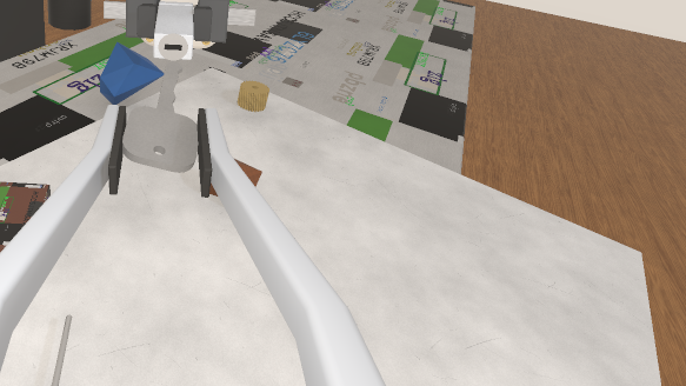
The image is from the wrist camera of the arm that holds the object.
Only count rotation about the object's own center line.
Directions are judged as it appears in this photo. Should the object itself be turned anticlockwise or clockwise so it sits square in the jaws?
Anticlockwise
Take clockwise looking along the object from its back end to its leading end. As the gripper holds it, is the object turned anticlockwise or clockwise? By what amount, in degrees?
11° clockwise
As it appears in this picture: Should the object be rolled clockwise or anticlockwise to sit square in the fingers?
Anticlockwise
